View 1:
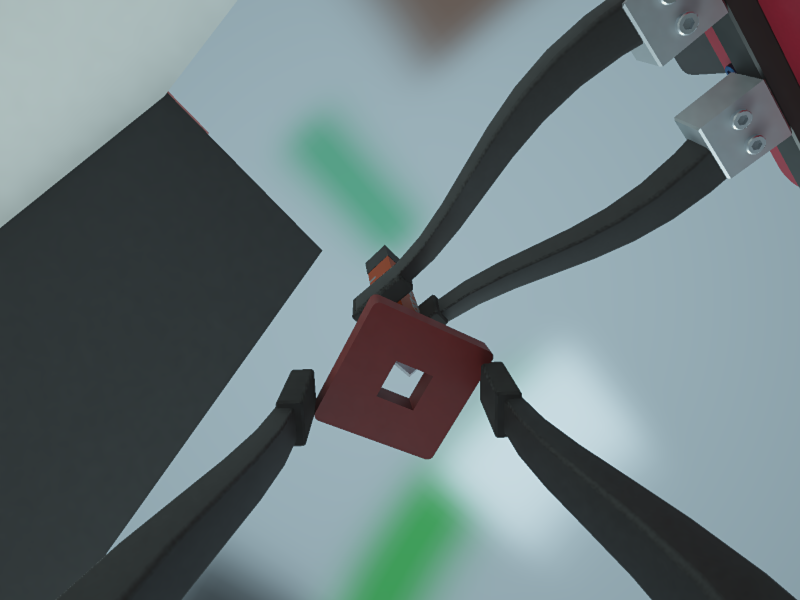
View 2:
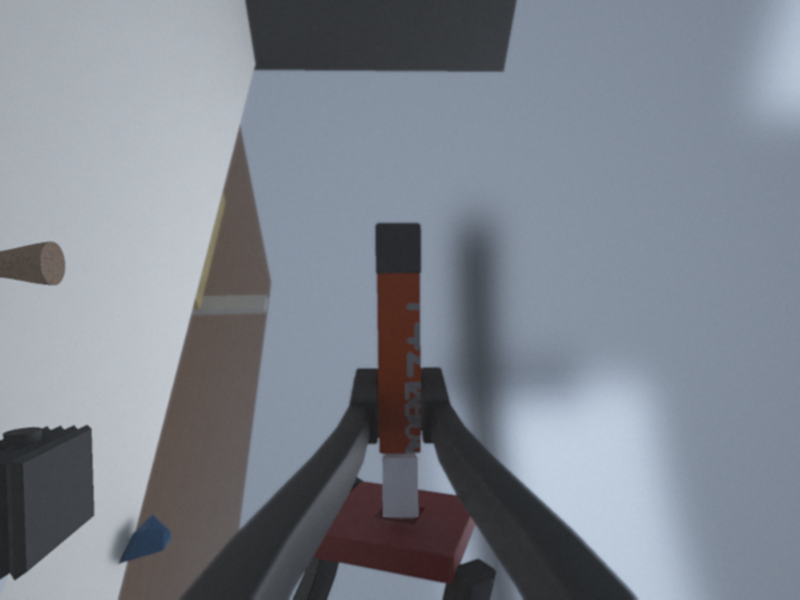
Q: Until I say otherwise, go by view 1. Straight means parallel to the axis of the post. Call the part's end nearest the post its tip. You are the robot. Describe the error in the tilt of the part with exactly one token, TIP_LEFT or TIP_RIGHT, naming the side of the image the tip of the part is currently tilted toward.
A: TIP_LEFT
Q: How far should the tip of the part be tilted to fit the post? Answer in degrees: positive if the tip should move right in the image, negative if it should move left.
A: +3°
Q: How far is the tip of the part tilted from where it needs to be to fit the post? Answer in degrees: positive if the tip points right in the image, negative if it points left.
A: -3°
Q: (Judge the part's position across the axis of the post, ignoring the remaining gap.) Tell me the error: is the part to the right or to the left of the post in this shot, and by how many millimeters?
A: To the left, 3 millimeters
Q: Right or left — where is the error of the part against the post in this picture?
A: Left
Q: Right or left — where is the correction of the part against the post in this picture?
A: Right
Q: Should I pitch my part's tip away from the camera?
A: No.
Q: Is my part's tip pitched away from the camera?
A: Yes.
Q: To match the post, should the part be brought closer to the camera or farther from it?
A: Closer
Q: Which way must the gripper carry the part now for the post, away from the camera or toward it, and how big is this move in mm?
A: Toward the camera, 2 mm.
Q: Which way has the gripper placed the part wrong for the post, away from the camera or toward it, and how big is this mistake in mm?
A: Away from the camera, 2 mm.
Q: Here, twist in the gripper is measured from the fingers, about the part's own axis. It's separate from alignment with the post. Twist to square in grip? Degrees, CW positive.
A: -30°
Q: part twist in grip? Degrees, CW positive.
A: +30°
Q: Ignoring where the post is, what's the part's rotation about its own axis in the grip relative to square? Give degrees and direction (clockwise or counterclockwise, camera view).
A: 30° clockwise
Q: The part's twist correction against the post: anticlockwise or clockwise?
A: The twist correction is clockwise.
